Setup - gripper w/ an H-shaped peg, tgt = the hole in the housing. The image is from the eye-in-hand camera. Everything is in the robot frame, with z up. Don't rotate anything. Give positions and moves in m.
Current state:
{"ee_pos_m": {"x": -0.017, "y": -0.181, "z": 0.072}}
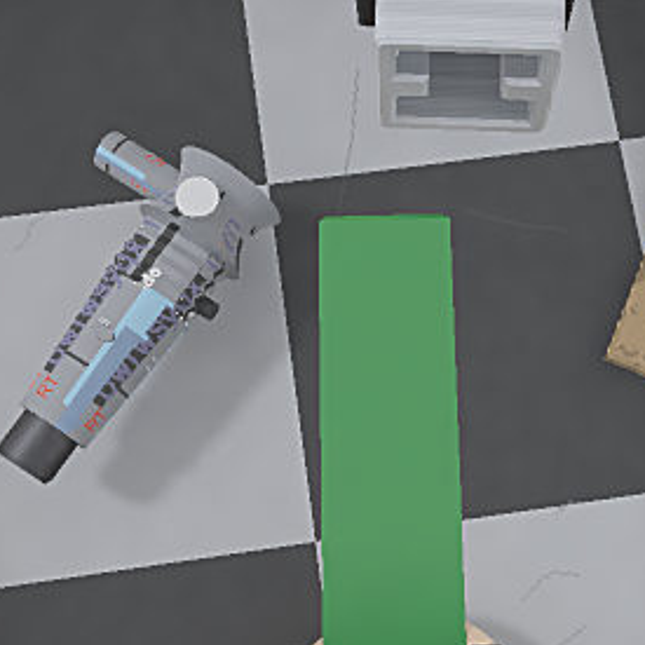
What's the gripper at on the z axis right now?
0.072 m
